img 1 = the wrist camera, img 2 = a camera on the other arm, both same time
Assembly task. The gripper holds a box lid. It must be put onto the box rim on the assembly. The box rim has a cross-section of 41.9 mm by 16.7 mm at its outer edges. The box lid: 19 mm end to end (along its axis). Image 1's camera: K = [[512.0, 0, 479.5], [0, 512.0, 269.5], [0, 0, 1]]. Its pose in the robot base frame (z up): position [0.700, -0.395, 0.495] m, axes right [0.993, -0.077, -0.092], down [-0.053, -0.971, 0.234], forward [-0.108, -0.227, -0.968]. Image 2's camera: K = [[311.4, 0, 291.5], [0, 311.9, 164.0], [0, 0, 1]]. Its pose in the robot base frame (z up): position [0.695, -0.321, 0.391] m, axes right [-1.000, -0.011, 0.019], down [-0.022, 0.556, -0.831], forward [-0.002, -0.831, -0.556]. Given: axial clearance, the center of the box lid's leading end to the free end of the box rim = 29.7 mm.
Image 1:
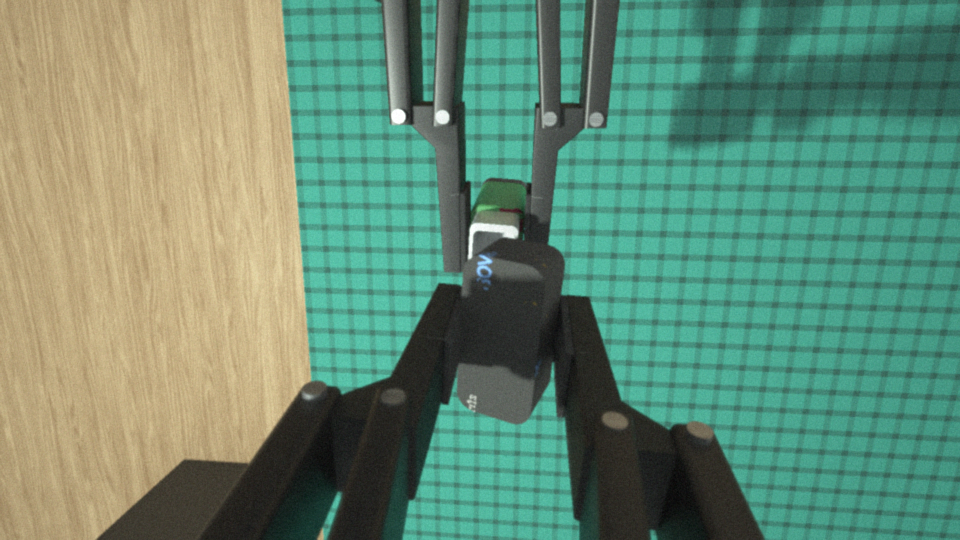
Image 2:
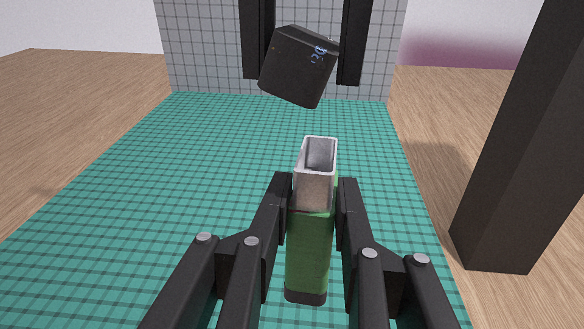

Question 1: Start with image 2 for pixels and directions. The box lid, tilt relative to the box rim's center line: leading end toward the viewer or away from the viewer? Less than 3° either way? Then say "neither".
neither
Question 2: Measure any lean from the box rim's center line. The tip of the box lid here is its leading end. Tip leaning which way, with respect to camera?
Away from the camera.
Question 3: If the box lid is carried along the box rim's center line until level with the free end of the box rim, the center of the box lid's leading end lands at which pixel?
[292, 151]
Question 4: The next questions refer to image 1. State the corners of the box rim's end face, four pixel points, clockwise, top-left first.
[470, 222], [518, 226], [509, 334], [464, 330]
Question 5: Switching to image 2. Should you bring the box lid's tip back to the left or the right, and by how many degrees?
The right, 18°
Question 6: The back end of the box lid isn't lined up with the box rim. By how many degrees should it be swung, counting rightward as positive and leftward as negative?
-18°
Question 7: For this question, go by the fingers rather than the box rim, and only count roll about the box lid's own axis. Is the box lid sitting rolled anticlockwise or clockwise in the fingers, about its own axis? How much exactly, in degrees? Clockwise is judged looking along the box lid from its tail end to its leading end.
0°
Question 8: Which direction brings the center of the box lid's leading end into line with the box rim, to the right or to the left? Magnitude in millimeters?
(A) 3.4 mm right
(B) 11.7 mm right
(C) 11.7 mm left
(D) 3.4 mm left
B
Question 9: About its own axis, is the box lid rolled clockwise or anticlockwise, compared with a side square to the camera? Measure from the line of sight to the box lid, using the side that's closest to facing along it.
clockwise
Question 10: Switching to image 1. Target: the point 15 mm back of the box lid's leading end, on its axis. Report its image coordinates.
[503, 336]
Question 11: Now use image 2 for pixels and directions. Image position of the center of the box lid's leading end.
[294, 84]
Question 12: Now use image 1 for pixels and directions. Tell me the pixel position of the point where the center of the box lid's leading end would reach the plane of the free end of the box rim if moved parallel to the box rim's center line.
[523, 279]
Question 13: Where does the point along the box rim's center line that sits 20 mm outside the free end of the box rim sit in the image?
[485, 304]
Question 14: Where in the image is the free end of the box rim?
[490, 280]
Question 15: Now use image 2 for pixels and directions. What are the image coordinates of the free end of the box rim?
[318, 152]
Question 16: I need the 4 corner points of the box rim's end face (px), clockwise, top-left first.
[305, 134], [337, 137], [335, 176], [292, 171]
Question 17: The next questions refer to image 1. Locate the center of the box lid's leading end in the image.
[521, 316]
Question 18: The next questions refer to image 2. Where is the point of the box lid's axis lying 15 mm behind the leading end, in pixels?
[308, 48]
